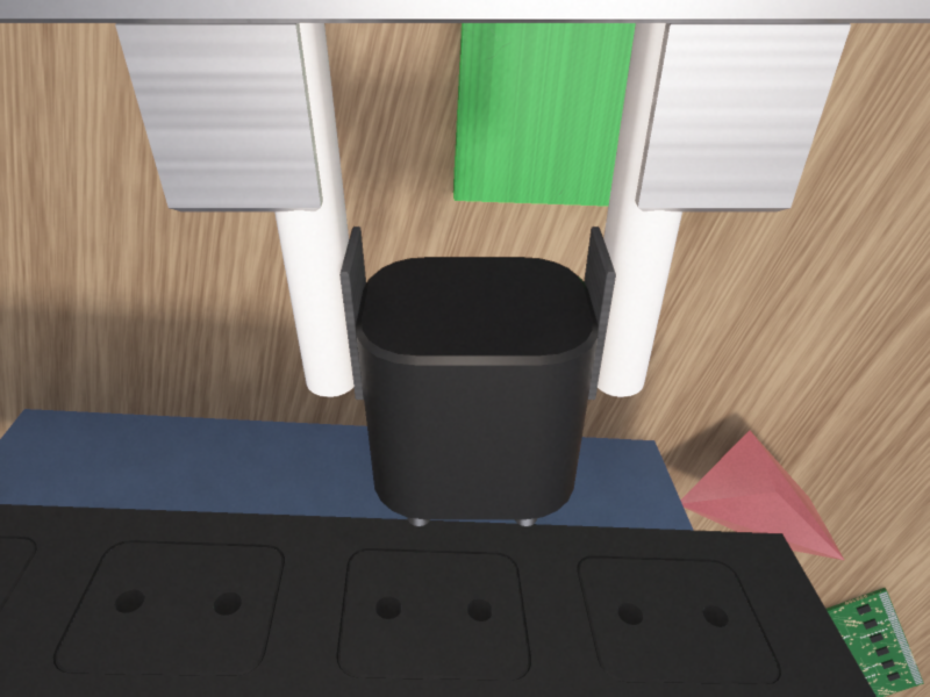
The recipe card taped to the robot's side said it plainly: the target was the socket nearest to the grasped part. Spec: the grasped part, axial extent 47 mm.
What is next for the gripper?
Tilt the grasped part's tail end 5° to the right and 6° further from the camera, pivoting on its tip. Roll it 2° anticlockwise, as seen from its tail end. Shift the grasped part 4.6 mm to the left and 2.4 mm further from the camera. Then guide it straight in.
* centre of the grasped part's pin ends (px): [472, 517]
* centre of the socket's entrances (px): [434, 608]
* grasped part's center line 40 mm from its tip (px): [475, 339]
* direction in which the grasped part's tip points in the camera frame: [0.00, 0.79, 0.61]
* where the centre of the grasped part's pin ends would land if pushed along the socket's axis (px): [455, 622]
